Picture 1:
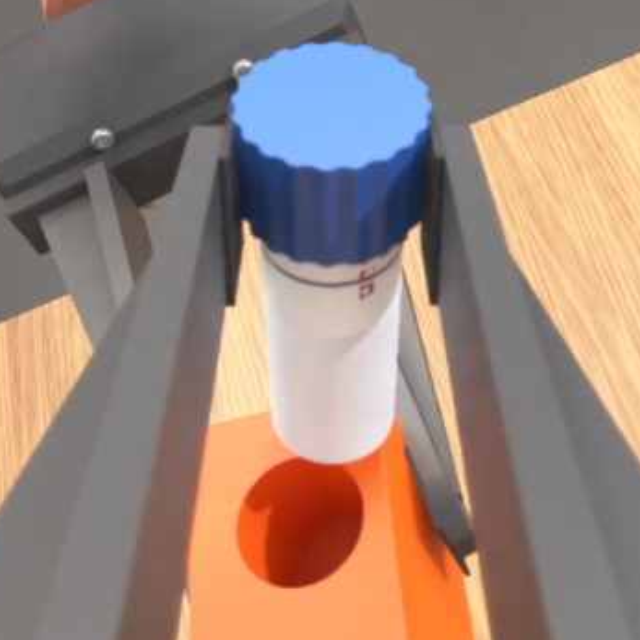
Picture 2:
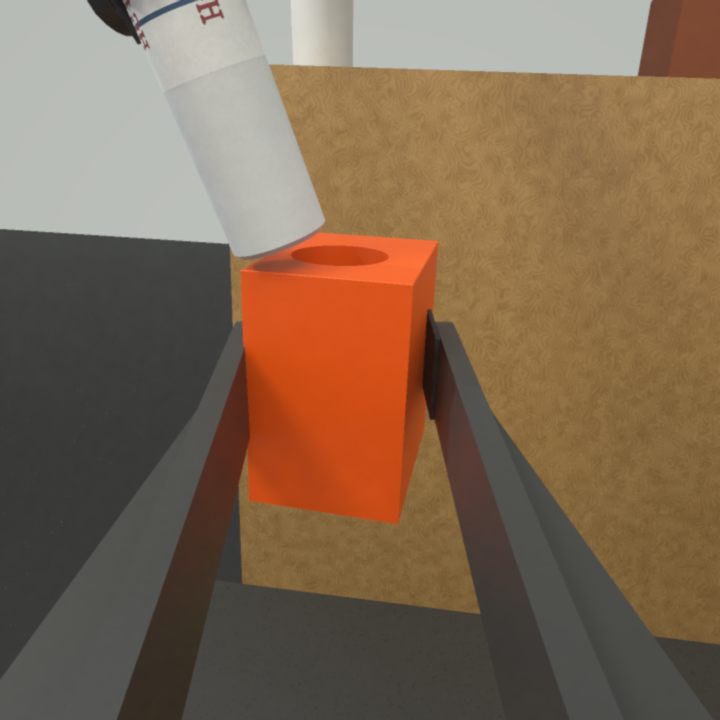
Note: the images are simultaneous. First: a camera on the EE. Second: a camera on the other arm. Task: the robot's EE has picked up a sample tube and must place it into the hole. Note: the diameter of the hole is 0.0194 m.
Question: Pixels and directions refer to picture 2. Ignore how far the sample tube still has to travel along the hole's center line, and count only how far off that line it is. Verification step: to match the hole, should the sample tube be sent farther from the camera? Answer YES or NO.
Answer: YES

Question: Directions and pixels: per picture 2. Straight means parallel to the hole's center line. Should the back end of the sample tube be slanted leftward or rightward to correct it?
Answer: It should be slanted rightward.

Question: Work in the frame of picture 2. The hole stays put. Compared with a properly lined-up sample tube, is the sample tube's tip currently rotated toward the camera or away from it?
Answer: The tip is rotated 2° away from the camera.

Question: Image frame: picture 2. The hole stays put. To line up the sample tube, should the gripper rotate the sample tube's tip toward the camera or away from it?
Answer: Rotate the tip 2° toward the camera.

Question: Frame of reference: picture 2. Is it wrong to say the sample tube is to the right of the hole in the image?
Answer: Yes

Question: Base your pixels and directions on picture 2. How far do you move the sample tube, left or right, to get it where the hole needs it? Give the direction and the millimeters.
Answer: 11 mm right
